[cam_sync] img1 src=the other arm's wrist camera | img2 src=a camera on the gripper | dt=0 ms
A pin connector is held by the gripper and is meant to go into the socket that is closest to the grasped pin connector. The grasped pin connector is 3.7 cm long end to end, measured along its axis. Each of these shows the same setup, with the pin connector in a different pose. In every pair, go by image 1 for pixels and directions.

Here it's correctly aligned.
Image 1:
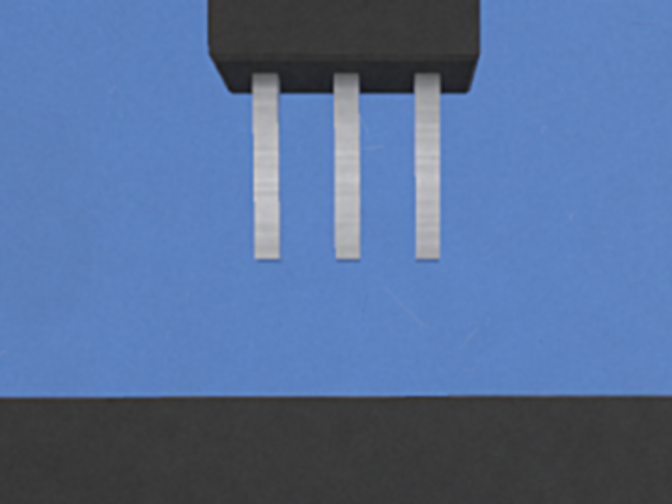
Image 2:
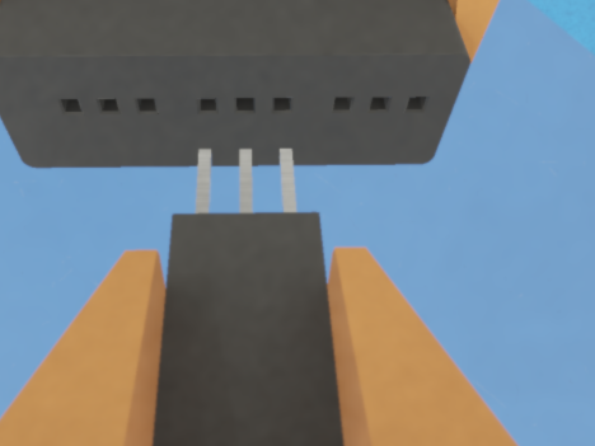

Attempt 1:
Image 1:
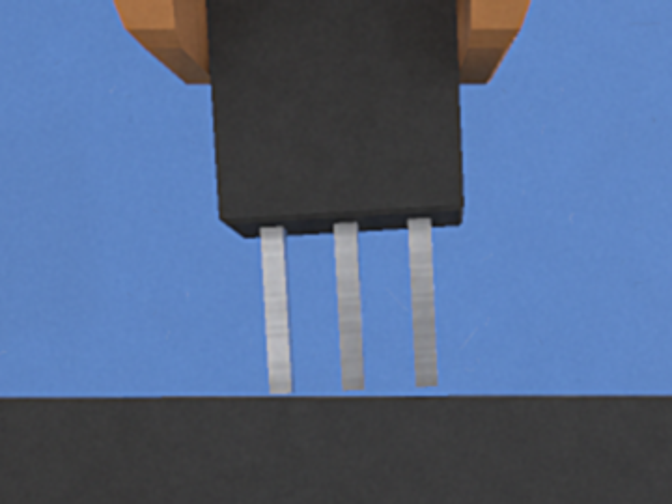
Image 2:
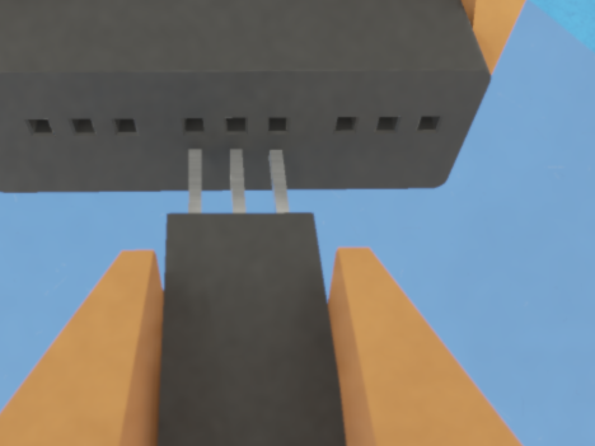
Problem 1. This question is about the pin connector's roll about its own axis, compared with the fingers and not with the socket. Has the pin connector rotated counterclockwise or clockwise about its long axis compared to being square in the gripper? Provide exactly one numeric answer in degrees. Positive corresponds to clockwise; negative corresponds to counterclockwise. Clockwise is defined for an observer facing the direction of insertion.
+4
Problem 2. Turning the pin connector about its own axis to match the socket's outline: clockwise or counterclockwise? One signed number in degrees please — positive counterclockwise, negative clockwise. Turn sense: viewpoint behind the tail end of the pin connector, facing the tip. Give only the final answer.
+4
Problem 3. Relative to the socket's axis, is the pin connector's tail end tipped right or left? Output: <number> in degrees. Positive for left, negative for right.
+3
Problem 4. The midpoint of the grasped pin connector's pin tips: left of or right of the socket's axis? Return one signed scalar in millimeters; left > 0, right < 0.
-0.4
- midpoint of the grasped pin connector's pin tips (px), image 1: (354, 390)
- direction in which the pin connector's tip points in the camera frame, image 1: [0.05, 1.00, 0.06]

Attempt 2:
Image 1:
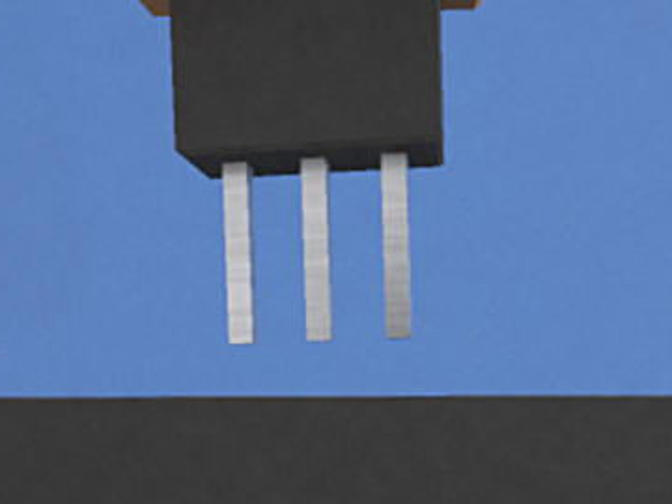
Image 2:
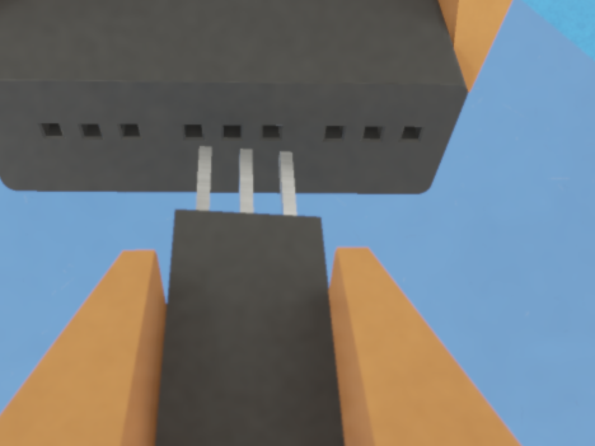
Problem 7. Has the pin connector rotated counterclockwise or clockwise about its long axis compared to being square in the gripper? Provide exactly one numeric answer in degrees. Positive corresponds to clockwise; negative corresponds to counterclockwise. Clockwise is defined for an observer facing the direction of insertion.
+6
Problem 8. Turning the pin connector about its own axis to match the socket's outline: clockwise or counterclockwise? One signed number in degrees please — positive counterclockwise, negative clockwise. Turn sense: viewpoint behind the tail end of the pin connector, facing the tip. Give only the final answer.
+6
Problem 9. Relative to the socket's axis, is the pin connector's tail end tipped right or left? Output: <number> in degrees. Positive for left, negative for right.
+1
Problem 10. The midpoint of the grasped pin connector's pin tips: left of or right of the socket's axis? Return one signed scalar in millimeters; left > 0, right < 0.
+1.8
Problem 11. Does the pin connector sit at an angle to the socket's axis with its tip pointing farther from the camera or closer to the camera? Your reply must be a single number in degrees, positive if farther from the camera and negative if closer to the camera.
-1
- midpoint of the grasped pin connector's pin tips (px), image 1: (321, 341)
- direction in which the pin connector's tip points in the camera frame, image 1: [0.03, 1.00, 0.05]

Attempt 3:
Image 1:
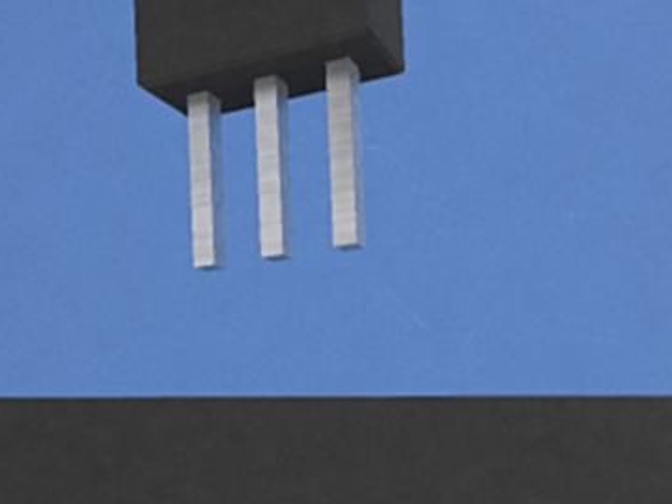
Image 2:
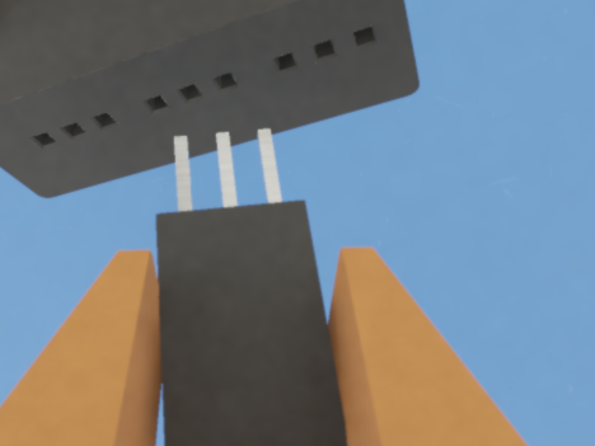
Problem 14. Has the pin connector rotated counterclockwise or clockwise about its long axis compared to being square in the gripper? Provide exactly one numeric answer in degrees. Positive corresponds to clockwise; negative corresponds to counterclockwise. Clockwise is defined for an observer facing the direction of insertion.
0
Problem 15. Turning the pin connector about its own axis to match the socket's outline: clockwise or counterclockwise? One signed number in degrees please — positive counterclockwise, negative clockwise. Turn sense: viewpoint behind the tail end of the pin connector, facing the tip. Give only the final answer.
+22
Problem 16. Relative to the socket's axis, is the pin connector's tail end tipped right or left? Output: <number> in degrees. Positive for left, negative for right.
+2
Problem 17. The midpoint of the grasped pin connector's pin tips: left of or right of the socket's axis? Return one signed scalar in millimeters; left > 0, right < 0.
+4.5
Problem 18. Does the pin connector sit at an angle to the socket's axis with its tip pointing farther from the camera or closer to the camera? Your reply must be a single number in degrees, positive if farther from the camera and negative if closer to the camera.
-5
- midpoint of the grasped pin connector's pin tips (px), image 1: (277, 258)
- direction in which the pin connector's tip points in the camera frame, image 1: [0.04, 1.00, -0.02]

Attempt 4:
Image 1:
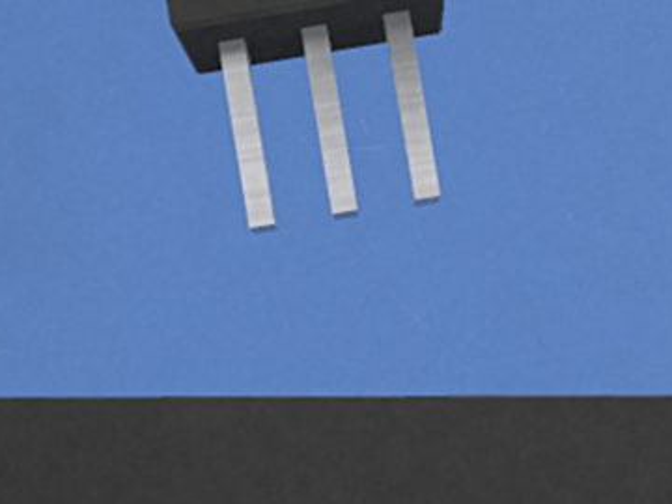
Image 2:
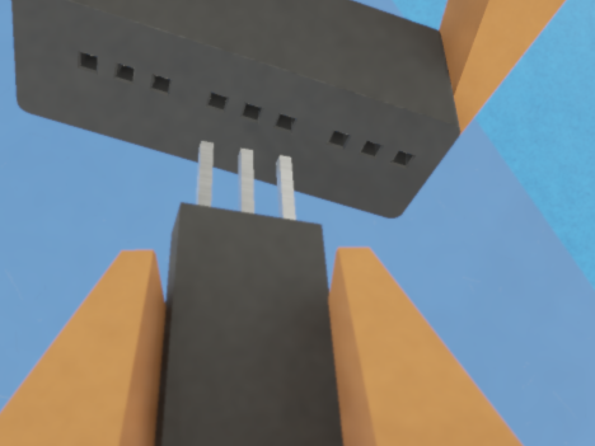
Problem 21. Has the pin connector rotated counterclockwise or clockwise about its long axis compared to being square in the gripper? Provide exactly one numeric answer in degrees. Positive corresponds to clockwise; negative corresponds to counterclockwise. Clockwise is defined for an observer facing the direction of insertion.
+16
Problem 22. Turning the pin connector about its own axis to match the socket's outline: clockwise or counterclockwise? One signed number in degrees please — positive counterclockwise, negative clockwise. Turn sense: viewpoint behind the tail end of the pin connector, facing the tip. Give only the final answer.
0
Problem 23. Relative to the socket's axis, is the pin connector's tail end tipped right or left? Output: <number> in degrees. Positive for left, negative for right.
+9
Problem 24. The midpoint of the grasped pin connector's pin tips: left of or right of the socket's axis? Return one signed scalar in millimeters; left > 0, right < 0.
+0.1
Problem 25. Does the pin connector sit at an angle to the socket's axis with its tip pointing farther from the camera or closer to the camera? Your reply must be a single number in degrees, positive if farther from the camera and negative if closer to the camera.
-5
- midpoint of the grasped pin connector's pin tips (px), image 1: (345, 215)
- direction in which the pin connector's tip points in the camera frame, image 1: [0.17, 0.99, -0.01]
